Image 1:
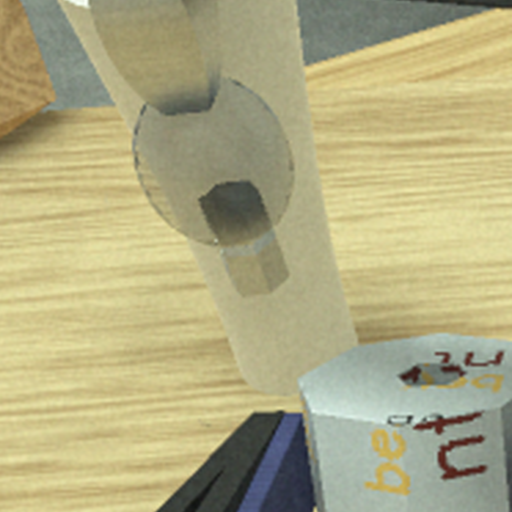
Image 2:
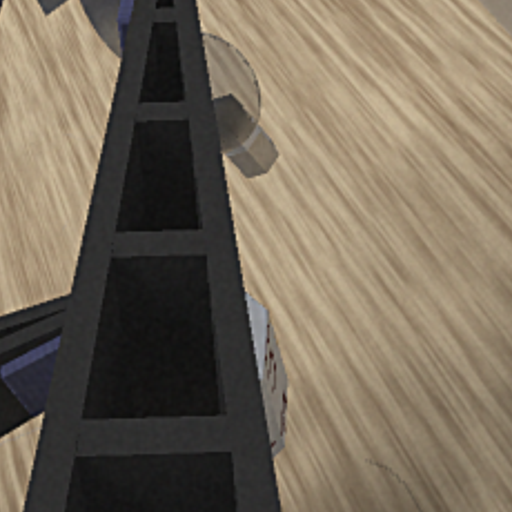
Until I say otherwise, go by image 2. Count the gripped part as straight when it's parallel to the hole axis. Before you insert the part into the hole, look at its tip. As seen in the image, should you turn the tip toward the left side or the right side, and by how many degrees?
The left side, 20 degrees
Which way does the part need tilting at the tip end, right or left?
Left
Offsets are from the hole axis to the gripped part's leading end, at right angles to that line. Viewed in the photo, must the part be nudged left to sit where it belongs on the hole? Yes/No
Yes
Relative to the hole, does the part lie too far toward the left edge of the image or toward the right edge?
It lies too far toward the right edge.
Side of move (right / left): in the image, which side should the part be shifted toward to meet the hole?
Left
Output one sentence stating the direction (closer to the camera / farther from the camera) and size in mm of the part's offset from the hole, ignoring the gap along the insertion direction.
The part is 25.3 mm farther from the camera.
